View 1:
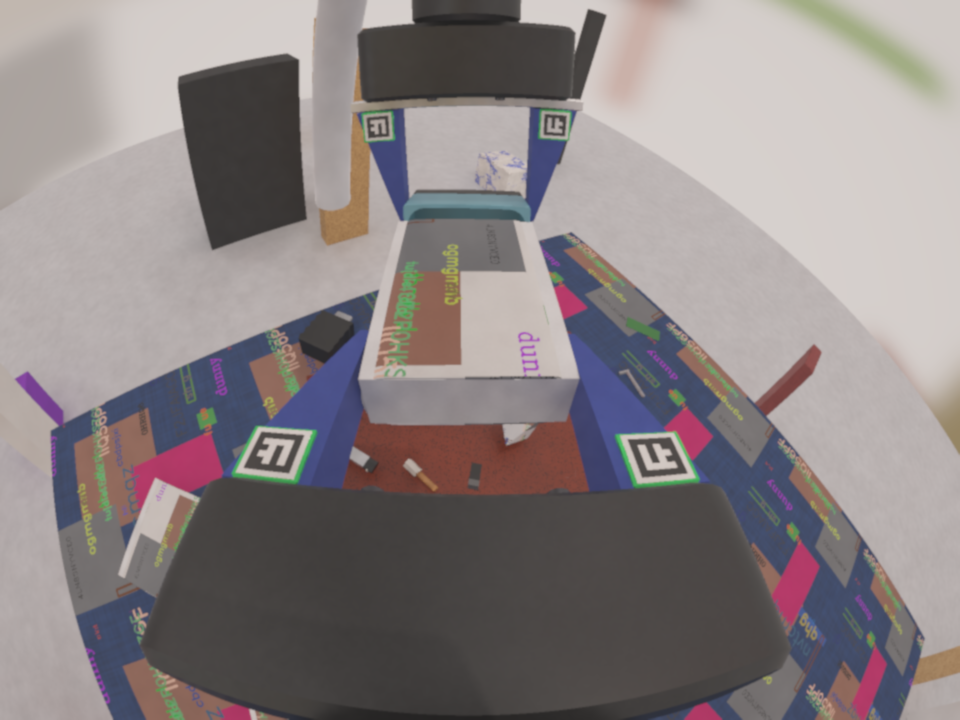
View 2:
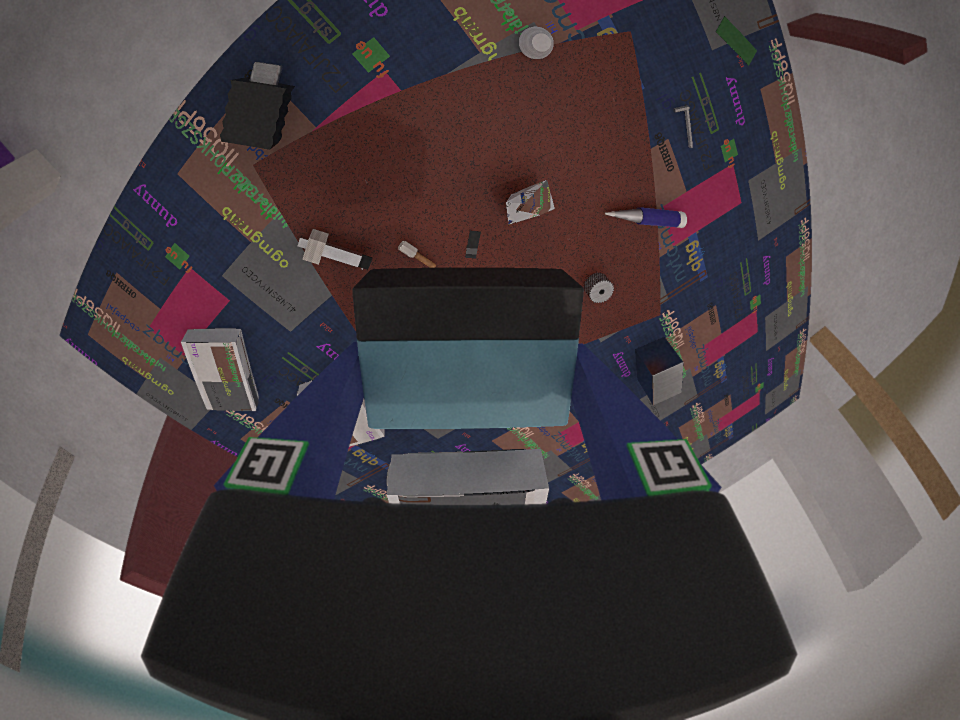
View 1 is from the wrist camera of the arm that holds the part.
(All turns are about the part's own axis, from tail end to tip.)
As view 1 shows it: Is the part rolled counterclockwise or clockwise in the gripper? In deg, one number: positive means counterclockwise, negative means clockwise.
0
